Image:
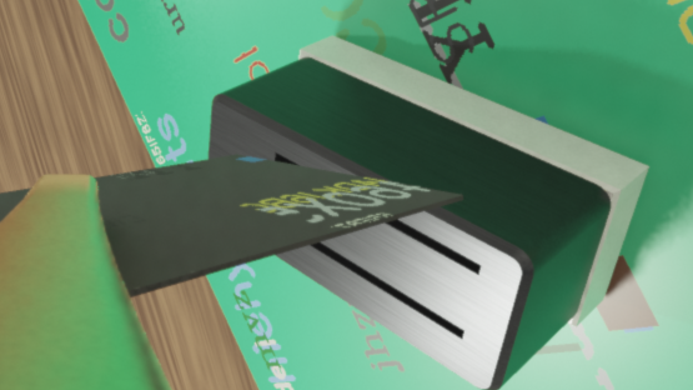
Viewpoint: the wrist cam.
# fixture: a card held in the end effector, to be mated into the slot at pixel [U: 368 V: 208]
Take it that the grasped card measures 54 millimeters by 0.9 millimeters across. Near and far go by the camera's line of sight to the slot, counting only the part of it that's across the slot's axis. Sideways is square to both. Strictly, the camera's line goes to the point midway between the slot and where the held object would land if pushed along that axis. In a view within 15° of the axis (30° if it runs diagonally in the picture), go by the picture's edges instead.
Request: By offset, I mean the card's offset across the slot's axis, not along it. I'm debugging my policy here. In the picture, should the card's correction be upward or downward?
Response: Downward

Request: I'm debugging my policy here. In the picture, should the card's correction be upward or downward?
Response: Downward

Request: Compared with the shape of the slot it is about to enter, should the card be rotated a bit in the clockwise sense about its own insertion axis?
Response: Yes

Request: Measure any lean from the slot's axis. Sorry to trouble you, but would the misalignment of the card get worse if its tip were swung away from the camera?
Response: Yes

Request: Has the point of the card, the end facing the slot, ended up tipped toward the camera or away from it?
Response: Away from it

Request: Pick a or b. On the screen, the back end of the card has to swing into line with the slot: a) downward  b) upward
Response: a

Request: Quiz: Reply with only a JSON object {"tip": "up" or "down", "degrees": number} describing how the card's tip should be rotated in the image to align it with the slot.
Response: {"tip": "up", "degrees": 9.8}

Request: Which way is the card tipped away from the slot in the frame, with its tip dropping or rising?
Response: dropping

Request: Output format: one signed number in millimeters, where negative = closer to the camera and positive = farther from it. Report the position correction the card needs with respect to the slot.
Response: 15.7
